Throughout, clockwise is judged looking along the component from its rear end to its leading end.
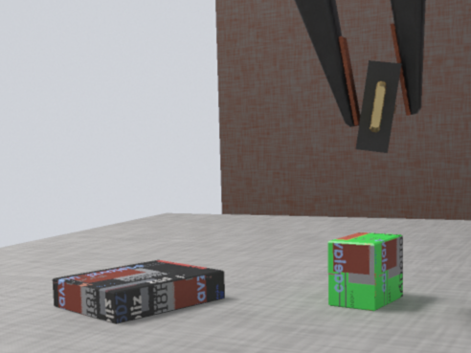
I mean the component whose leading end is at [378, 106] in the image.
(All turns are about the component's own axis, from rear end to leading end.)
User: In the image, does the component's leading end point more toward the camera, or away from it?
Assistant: Toward
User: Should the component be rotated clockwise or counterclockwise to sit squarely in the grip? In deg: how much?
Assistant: Clockwise, 19 deg
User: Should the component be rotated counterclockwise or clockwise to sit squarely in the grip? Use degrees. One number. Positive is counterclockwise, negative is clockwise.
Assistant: -19
